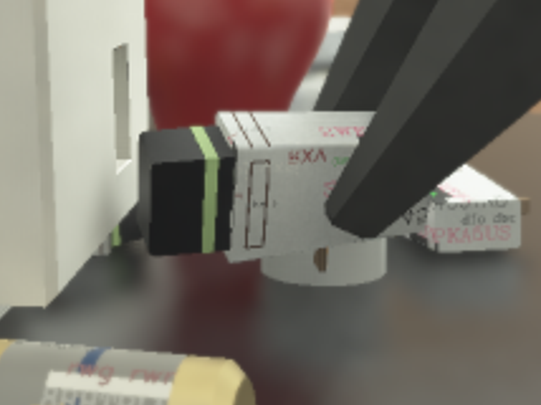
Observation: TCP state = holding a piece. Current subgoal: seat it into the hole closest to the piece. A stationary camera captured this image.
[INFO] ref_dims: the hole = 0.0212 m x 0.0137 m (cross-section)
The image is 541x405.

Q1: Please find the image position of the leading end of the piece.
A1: (143, 194)
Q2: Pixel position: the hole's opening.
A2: (122, 106)
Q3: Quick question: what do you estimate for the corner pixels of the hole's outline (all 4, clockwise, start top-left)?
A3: (112, 51), (127, 43), (131, 158), (116, 172)
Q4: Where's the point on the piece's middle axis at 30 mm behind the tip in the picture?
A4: (314, 180)
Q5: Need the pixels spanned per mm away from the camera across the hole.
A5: 1.1
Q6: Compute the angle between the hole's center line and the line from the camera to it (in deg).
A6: 79°
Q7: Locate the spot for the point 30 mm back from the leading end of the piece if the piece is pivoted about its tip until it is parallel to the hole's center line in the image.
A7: (324, 196)
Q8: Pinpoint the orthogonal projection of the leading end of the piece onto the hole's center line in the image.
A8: (149, 106)
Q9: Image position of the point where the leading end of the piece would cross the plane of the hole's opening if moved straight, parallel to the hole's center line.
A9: (115, 194)
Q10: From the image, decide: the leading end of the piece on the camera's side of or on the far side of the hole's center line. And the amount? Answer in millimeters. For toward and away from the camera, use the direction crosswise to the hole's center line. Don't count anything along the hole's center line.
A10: Unclear from this view: probably between 13 mm to the camera's side and 3 mm to the camera's side. A closer look or another angle would help.
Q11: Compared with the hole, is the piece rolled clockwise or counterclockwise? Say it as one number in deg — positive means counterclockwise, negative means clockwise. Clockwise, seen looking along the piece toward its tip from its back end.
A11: 20
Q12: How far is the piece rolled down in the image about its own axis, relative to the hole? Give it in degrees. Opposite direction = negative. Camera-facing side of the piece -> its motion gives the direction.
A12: 20
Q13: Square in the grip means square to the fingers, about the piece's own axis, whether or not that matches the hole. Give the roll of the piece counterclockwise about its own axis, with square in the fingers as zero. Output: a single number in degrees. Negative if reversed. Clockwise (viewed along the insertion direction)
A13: 0
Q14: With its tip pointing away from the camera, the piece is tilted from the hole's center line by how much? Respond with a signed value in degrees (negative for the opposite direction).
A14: -21
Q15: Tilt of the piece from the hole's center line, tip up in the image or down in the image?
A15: Down
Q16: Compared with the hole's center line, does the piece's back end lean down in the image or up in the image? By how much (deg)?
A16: Up, 5°
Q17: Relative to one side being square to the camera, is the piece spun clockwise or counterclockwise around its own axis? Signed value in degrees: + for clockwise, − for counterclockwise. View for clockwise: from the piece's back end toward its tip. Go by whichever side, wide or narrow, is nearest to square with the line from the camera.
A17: -32
